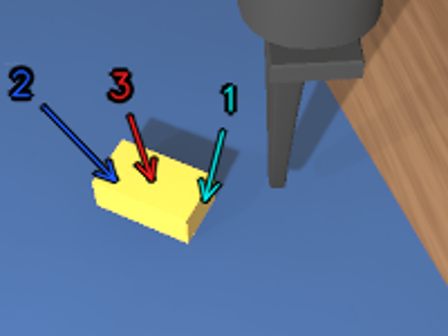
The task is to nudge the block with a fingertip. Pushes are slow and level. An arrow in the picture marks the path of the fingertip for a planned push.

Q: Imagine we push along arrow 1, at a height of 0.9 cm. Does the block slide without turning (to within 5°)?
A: No
